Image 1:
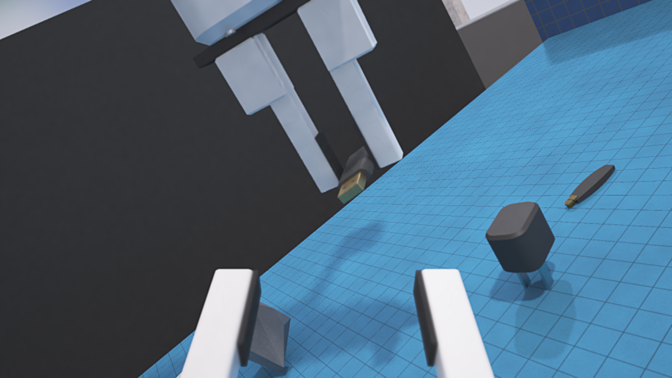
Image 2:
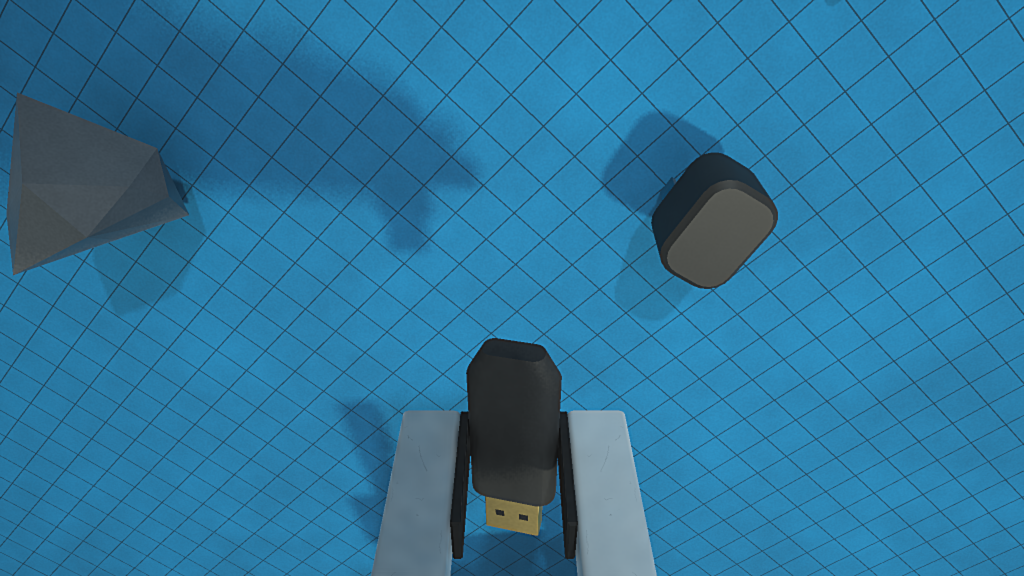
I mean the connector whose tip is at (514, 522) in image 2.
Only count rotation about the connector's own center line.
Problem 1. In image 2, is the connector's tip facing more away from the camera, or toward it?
Away
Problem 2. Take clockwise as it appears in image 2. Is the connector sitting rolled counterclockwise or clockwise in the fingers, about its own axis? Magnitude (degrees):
Clockwise, 13°
